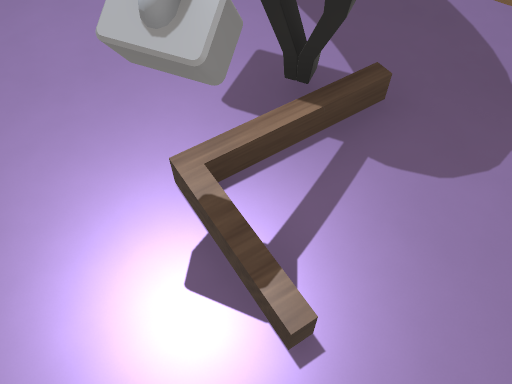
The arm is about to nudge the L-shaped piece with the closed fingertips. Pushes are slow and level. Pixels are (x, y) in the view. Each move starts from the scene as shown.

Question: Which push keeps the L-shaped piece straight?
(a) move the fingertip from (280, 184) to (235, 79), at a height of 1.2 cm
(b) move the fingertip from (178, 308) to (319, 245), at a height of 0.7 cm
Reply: (a)

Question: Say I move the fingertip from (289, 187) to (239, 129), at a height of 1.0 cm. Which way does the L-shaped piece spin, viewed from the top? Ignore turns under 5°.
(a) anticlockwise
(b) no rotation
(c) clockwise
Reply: b

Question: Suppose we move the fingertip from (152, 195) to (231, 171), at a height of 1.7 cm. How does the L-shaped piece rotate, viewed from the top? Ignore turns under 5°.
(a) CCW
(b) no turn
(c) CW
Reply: b

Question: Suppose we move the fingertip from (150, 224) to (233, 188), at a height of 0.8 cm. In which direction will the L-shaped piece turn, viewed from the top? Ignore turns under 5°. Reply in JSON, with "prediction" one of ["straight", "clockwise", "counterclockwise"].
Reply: {"prediction": "straight"}

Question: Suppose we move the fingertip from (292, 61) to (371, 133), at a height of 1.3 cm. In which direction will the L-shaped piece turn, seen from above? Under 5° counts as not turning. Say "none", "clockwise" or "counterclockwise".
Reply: clockwise

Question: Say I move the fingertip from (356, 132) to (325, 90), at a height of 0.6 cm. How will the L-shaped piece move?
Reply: It slides, and turns counterclockwise by about 20° (seen from above).

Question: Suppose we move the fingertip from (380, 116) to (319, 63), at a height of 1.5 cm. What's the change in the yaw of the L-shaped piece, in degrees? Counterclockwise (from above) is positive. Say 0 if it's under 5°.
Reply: 24

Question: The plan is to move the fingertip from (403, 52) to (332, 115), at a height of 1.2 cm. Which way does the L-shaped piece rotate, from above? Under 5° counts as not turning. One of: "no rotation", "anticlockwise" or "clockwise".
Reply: no rotation

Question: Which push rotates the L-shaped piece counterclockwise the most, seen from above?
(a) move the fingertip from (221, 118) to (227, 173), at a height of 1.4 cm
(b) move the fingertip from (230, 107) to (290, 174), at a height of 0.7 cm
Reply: (a)
